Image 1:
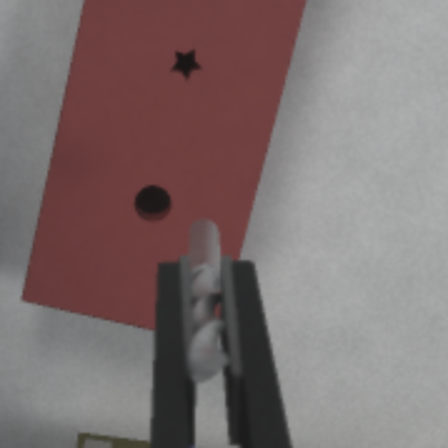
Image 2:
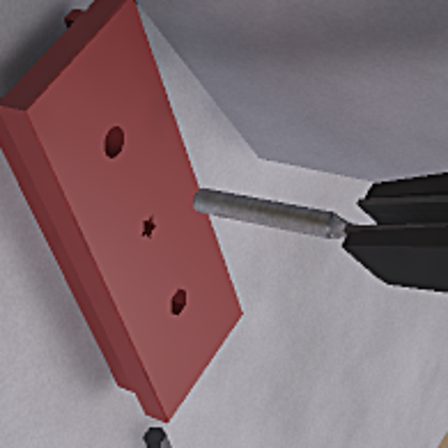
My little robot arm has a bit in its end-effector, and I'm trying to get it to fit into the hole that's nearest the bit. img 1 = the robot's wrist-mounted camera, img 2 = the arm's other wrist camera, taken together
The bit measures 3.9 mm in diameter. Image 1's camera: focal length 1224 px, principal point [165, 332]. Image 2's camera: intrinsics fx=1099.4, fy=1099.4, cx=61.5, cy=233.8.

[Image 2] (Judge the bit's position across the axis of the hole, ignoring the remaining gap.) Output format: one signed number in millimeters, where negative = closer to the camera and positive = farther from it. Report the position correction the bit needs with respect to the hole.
3.0
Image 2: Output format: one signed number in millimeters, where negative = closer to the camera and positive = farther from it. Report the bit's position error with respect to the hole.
-3.0
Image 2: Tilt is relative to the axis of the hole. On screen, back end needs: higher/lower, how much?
Lower, 2°
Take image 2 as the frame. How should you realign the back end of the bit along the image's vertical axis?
Tilt it down
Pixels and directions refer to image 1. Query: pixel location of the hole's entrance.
[152, 203]
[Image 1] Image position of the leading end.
[203, 232]
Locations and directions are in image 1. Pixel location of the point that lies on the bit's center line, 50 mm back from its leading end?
[209, 359]
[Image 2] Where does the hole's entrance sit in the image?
[114, 142]
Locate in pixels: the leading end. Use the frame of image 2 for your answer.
[198, 199]
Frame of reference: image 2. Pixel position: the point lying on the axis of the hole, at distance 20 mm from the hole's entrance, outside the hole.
[212, 163]
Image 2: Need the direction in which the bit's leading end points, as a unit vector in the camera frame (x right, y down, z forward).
[-0.75, -0.18, 0.63]
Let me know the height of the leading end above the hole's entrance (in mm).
21.0 mm
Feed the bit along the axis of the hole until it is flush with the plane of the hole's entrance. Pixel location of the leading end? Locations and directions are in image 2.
[96, 174]
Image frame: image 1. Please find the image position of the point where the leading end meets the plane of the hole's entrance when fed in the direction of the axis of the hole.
[198, 202]
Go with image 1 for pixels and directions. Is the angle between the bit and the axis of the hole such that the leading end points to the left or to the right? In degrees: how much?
right, 2 deg
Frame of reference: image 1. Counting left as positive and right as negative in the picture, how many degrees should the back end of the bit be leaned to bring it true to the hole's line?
-2°
